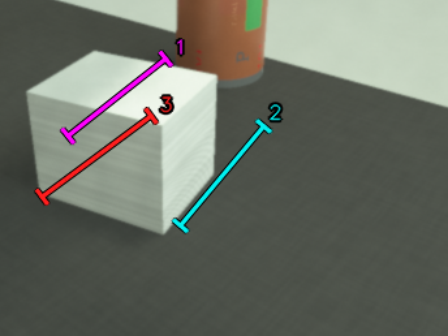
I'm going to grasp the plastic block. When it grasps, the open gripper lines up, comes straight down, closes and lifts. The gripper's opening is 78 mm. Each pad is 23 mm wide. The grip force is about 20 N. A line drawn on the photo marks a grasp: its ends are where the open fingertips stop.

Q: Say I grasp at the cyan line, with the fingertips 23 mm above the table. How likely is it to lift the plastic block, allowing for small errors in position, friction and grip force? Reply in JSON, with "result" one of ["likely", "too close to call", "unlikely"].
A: {"result": "unlikely"}
